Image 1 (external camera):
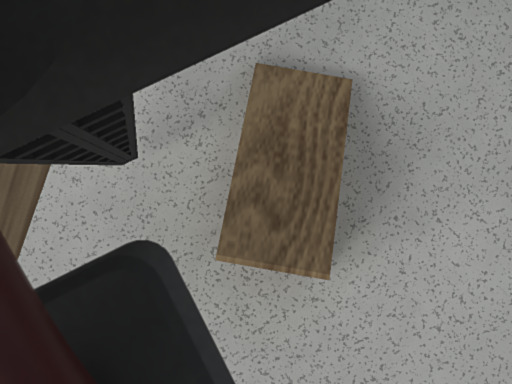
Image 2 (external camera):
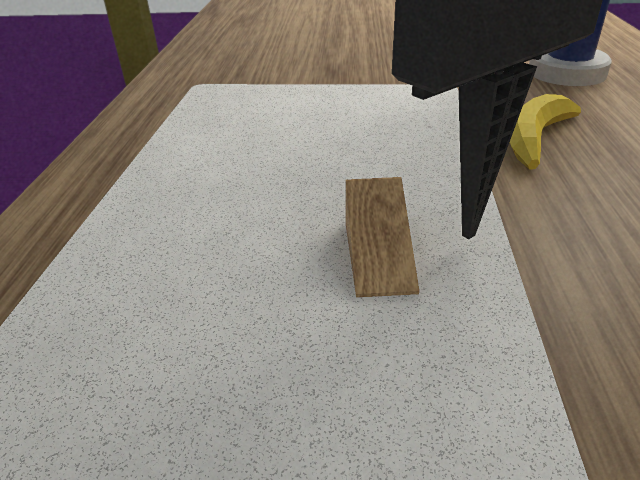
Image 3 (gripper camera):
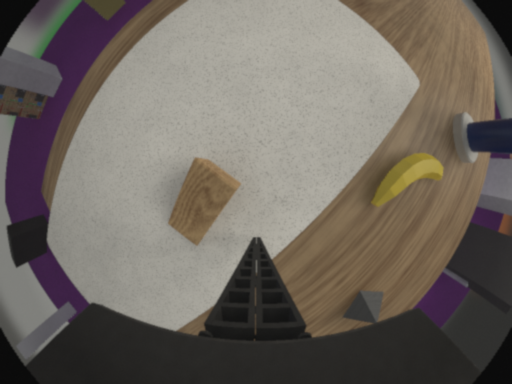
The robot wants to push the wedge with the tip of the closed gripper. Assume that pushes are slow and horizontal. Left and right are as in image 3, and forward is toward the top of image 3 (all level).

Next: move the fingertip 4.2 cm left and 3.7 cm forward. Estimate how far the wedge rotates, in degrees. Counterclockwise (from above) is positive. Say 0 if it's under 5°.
0

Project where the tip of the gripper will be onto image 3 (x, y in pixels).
(210, 201)

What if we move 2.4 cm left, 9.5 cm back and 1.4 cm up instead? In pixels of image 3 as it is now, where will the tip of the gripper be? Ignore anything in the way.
(234, 318)
